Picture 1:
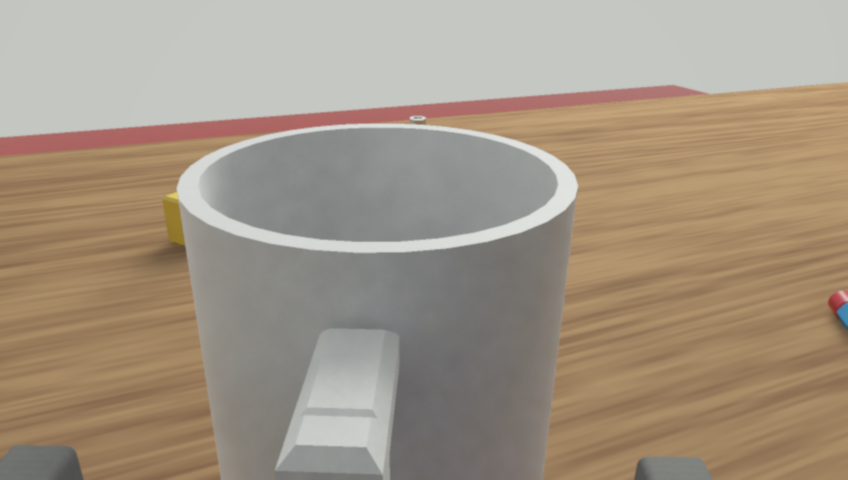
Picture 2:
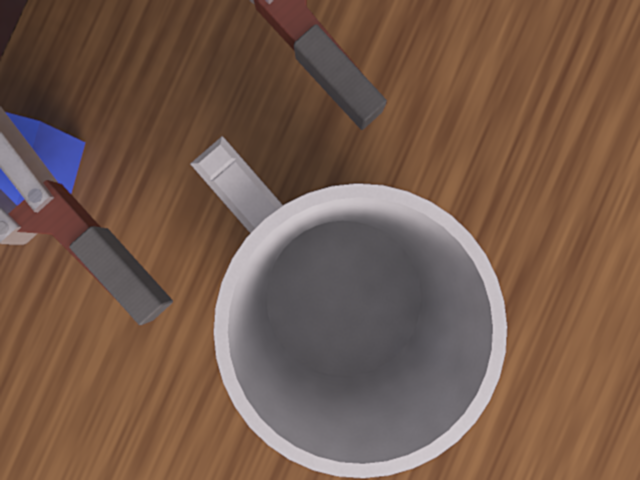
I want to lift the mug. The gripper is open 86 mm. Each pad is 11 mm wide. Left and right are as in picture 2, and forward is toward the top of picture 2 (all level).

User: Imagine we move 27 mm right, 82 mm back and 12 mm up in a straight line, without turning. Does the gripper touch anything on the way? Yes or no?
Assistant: Yes
